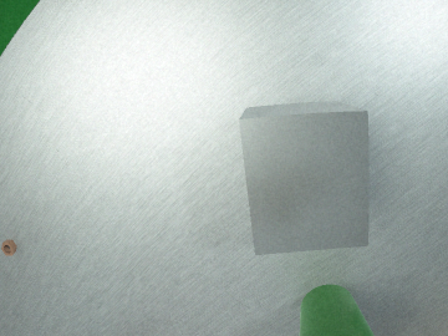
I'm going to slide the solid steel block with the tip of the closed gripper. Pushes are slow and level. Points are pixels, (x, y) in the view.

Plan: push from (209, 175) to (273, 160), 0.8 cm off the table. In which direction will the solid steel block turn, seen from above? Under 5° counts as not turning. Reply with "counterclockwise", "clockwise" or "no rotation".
no rotation
